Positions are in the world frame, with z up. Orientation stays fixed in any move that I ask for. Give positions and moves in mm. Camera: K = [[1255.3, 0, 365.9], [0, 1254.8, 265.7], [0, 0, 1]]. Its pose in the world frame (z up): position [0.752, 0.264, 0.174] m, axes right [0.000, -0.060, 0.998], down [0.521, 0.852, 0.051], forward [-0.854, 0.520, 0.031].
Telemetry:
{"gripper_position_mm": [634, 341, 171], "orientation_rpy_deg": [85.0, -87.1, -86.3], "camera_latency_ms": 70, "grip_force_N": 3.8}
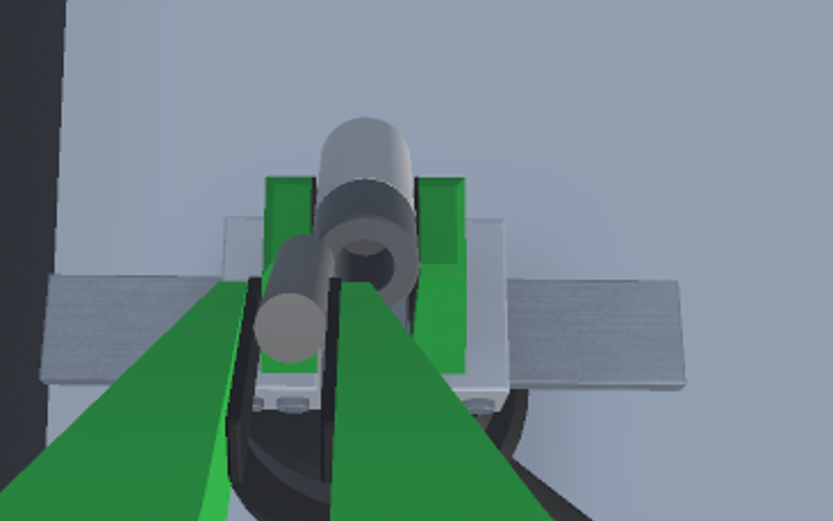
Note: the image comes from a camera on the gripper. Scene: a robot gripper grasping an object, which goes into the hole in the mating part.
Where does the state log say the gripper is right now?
[634, 341, 171]

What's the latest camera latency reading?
70 ms
